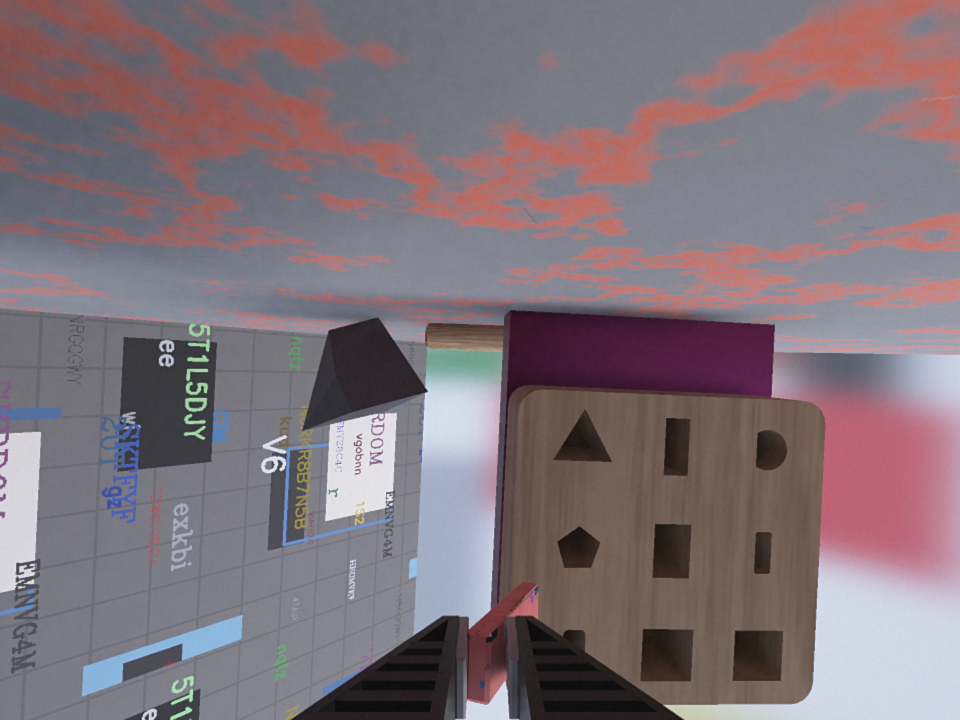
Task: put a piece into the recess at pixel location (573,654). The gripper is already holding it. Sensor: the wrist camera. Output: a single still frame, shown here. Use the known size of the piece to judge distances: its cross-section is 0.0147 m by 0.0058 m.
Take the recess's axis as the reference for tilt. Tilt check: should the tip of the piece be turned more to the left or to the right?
left

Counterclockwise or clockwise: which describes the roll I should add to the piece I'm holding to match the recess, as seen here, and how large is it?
Clockwise, 2.7°.

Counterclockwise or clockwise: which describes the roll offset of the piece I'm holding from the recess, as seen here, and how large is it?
Counterclockwise, 2.7°.

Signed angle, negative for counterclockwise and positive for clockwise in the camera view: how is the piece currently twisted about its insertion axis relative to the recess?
-2.7°

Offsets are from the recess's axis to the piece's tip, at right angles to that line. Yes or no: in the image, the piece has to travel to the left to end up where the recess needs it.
No

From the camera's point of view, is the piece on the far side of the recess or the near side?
The near side

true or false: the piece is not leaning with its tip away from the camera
false

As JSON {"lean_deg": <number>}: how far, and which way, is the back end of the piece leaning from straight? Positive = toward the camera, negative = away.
{"lean_deg": 19.1}

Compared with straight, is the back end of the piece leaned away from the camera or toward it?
Toward the camera
